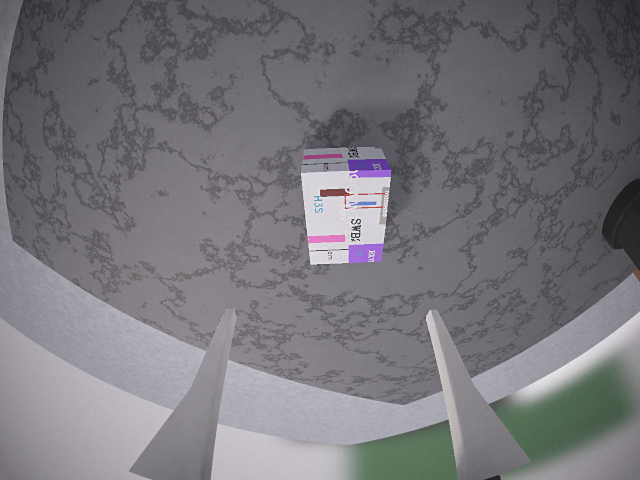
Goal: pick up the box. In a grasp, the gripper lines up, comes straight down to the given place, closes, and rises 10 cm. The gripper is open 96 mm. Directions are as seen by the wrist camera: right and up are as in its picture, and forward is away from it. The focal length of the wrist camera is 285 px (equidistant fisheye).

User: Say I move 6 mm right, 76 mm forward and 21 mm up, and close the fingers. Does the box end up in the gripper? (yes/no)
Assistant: no
